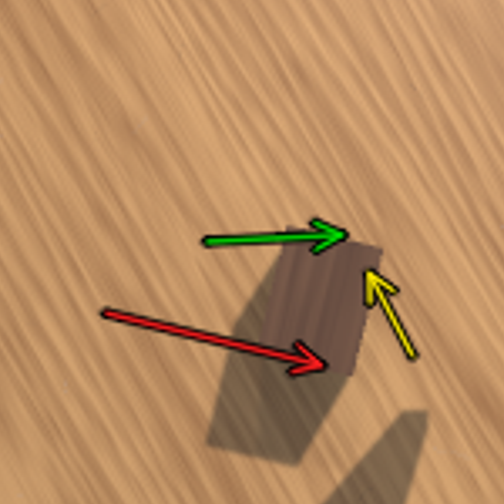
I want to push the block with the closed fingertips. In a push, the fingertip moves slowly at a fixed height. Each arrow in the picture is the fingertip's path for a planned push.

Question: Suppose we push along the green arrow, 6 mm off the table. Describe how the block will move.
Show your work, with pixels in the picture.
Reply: The push goes from (206, 241) to (341, 234).
In the picture, it goes mostly right.
The center of mass is at (320, 302).
The push's line passes above the center of mass.
Pushing right, above the center of mass, turns it clockwise.
Answer: It slides, and turns clockwise by about 45° (seen from above).
